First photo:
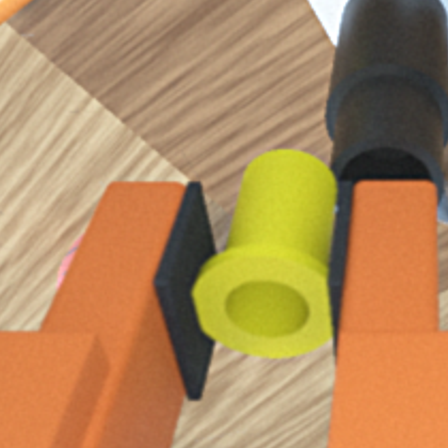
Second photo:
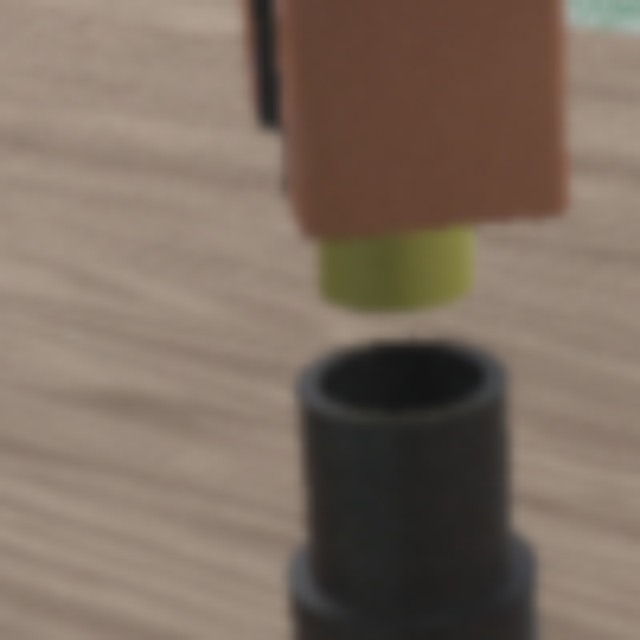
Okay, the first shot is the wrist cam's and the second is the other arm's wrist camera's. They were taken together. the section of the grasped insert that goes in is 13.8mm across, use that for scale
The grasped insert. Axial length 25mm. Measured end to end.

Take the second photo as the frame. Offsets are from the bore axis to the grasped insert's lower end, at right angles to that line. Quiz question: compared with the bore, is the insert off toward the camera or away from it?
Away from it
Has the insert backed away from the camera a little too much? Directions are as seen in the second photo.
Yes
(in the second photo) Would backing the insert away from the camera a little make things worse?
Yes
